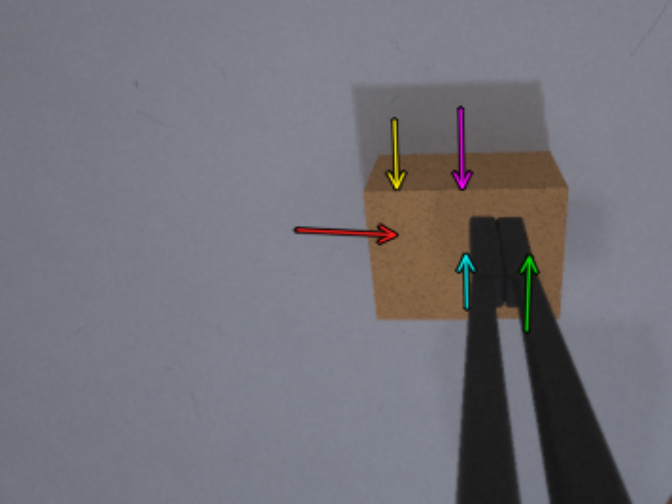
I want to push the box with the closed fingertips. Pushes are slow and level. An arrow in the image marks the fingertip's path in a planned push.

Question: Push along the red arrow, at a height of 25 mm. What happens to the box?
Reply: It slides along with almost no turn.
